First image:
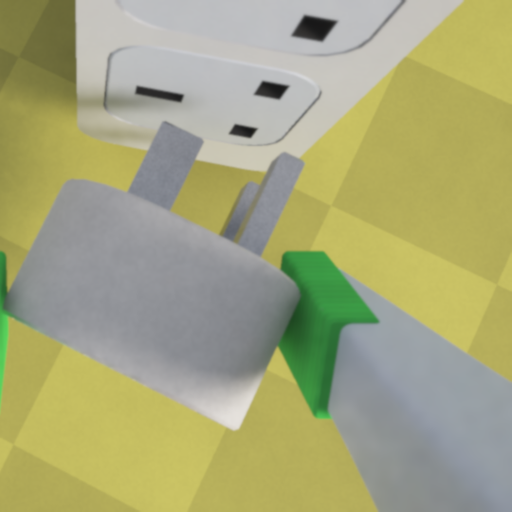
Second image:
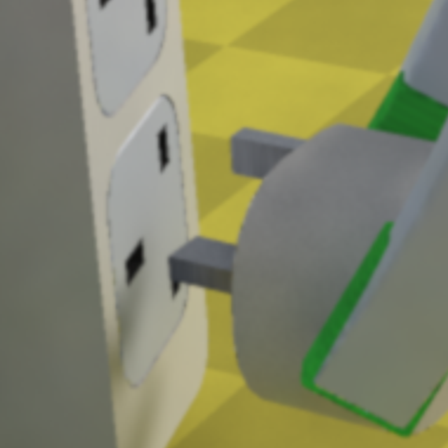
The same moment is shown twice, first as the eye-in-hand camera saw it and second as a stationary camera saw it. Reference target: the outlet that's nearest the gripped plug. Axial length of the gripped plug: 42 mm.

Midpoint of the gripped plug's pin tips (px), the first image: (221, 150)
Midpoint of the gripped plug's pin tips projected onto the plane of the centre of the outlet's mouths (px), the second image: (161, 234)

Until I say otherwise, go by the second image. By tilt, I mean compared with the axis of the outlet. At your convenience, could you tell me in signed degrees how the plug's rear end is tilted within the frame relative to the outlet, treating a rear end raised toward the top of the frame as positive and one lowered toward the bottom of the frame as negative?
-7.6°

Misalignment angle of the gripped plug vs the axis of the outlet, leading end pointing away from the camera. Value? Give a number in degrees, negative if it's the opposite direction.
13.0

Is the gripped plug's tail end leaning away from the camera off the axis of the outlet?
No

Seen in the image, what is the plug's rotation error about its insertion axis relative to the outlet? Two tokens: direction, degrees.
clockwise 1.7

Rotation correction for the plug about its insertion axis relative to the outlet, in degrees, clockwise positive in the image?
-1.7
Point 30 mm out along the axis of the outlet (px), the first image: (169, 270)
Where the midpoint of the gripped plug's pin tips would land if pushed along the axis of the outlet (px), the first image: (229, 110)
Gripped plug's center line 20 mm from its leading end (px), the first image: (171, 252)
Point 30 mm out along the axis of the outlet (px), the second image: (338, 253)

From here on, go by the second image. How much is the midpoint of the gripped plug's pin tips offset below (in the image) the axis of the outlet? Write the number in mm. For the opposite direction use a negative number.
-0.9
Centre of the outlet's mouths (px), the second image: (150, 239)
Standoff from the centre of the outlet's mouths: 7.4 mm
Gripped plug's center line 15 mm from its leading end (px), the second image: (290, 256)

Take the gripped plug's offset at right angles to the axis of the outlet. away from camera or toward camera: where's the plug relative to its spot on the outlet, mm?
away from camera, 5.3 mm
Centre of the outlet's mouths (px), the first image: (201, 102)
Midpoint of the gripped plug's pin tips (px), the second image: (206, 237)
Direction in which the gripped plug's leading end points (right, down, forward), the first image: [0.45, -0.89, 0.10]
